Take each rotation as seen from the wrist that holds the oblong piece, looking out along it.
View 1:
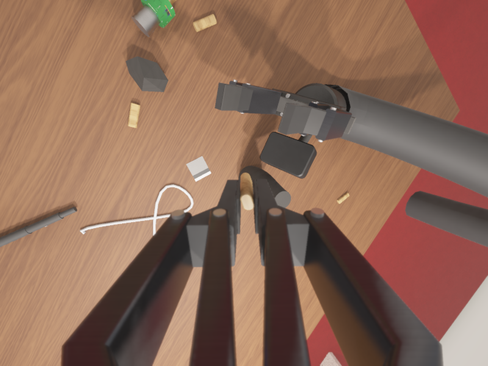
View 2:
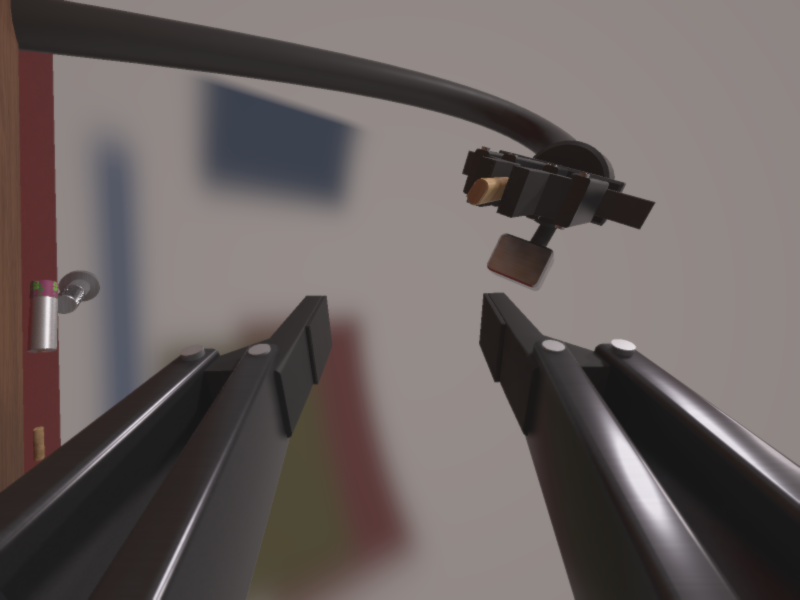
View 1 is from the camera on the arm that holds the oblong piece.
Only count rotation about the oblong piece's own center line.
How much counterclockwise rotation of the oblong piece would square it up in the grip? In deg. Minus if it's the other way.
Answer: -16.8
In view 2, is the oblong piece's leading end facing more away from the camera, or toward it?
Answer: Toward
